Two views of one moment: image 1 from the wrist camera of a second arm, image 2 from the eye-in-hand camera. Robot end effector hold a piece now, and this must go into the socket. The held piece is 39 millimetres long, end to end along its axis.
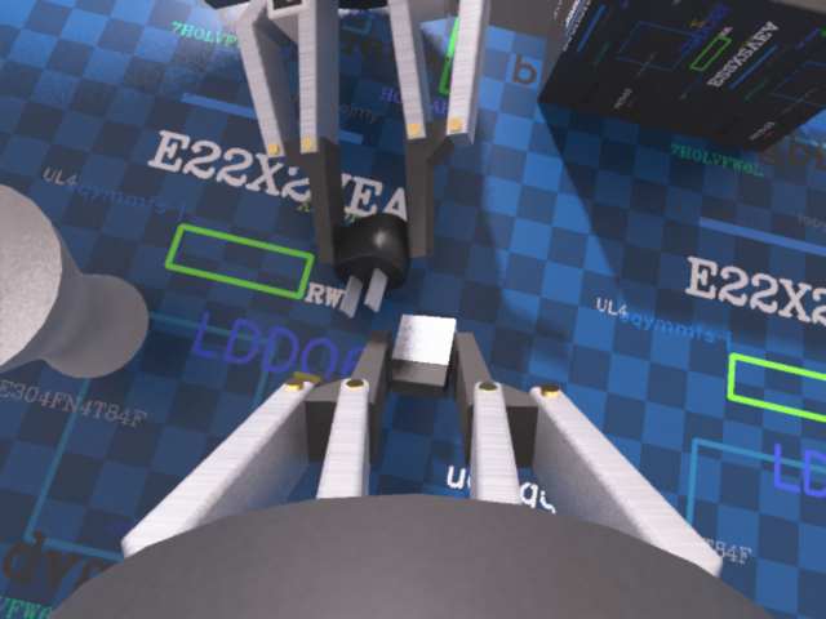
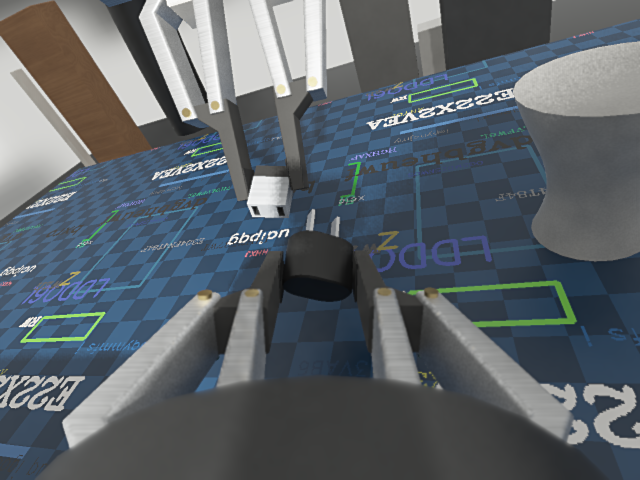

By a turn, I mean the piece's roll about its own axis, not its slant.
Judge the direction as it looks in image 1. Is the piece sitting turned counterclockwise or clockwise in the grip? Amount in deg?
22.0 deg counterclockwise
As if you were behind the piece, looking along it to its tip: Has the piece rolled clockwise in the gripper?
yes
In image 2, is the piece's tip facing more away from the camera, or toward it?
away
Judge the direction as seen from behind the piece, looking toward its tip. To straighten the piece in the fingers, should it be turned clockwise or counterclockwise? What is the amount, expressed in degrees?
22.0 deg counterclockwise
